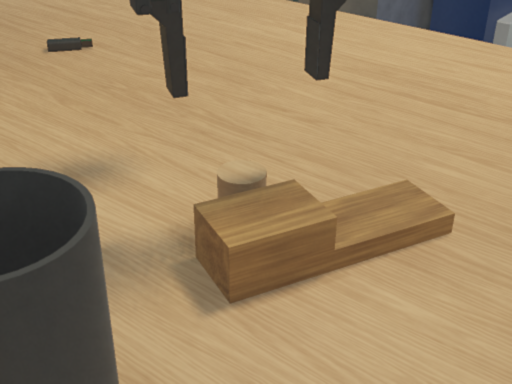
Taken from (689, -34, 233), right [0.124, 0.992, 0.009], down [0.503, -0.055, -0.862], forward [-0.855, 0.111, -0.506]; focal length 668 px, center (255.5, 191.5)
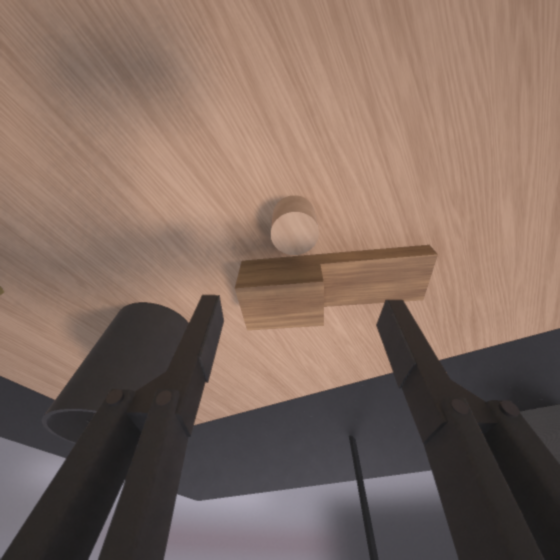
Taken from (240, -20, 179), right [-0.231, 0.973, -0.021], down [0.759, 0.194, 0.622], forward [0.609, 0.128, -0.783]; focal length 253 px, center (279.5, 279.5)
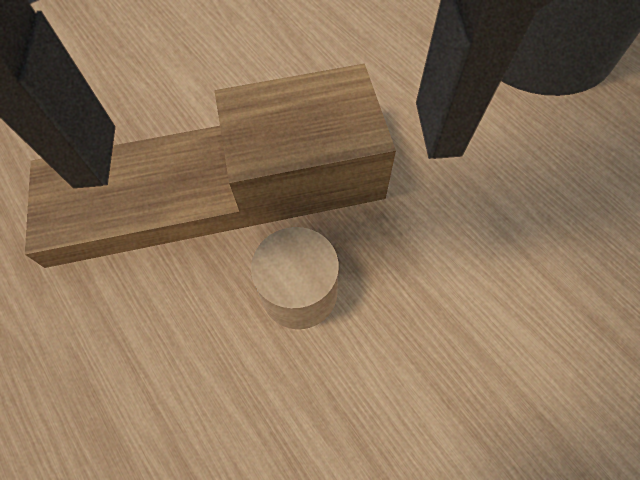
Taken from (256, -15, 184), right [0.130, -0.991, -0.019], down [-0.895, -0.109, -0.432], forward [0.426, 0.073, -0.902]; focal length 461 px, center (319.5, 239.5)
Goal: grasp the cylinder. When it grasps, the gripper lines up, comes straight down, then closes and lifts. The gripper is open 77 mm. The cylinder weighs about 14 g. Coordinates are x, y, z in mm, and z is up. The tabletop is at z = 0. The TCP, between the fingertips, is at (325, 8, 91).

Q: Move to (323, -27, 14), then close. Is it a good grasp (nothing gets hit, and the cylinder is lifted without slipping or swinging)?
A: No.

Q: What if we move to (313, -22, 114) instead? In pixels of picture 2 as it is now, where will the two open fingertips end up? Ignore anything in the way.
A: (130, 316) and (337, 321)

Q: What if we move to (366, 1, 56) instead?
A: (215, 312) and (327, 315)
